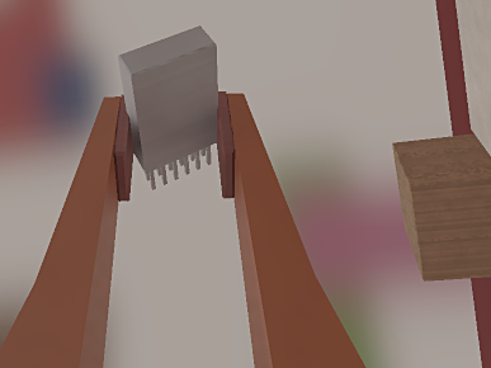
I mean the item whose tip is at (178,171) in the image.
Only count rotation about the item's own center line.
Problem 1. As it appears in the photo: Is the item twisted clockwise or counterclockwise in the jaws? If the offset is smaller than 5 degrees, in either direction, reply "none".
Counterclockwise

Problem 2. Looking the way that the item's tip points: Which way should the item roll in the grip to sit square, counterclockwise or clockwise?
Clockwise

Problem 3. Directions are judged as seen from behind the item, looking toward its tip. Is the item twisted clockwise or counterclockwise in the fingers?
Counterclockwise

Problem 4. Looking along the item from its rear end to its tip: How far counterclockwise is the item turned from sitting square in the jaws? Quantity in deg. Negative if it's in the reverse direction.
25
